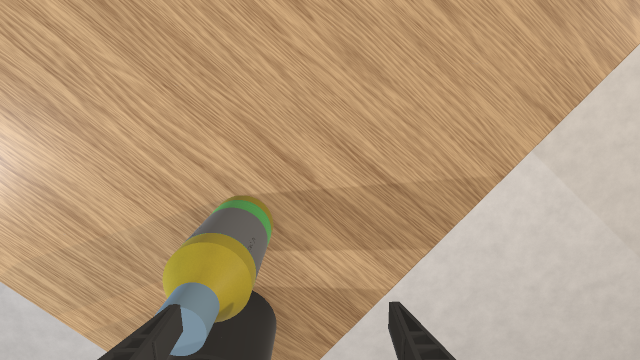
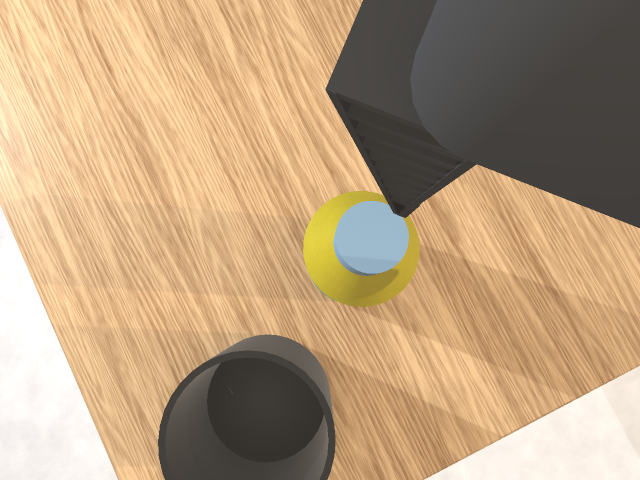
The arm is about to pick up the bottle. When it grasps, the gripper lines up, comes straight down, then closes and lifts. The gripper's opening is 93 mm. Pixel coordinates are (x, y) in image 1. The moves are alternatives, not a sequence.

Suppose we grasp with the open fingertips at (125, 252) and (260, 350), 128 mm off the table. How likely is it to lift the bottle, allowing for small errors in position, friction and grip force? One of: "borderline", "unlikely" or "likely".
likely

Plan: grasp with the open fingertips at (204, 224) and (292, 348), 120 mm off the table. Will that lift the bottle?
No

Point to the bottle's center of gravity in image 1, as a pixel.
(225, 253)

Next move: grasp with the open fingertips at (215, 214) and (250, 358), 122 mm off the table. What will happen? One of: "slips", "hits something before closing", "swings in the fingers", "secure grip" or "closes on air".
slips

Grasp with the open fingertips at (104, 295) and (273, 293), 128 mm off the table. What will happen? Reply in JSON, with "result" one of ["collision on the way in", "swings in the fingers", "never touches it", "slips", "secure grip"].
{"result": "secure grip"}

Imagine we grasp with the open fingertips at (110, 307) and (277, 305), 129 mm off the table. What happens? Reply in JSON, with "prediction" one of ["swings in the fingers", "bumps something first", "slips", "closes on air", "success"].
{"prediction": "success"}

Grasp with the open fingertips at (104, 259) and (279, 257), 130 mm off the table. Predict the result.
The fingers miss it, and close on air.

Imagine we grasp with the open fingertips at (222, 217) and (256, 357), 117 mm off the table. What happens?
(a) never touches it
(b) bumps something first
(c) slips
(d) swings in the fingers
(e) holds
c

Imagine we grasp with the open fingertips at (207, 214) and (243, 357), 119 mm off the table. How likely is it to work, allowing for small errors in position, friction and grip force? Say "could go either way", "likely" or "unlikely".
unlikely

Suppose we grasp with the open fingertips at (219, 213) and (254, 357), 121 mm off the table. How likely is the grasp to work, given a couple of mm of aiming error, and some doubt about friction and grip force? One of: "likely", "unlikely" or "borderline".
unlikely
